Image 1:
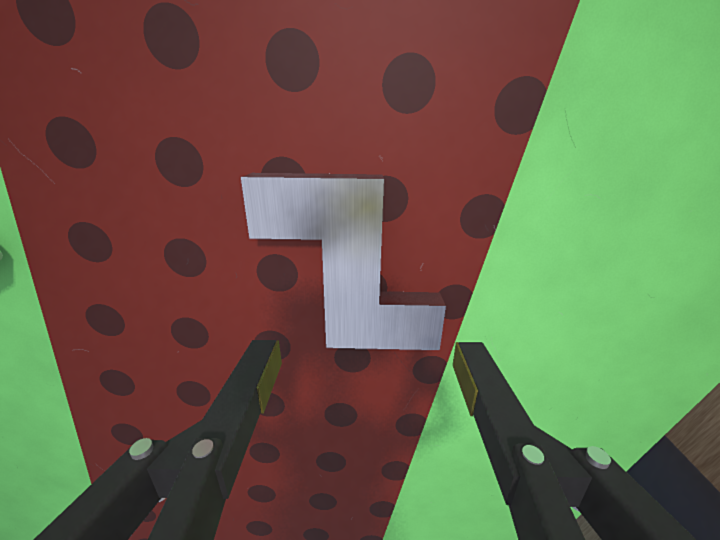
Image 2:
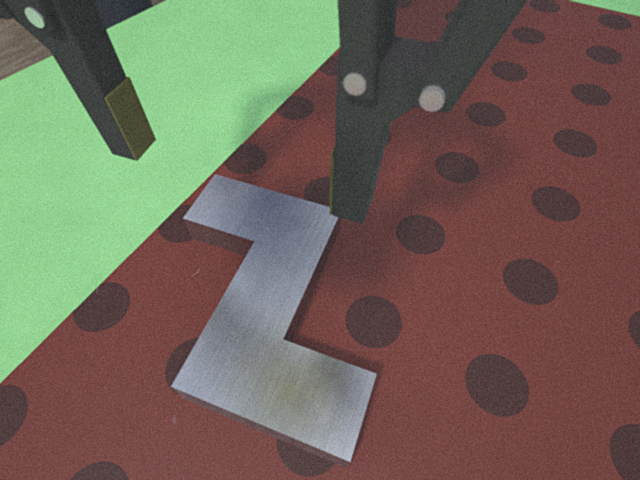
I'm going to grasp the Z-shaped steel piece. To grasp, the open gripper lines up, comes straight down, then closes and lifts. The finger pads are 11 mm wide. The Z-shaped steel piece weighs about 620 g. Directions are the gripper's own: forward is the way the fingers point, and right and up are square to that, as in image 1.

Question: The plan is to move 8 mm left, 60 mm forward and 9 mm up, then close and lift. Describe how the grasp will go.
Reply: It's held firmly, and lifts cleanly.

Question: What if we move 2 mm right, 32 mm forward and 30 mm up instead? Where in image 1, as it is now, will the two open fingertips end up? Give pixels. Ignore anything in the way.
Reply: (297, 248) and (449, 248)
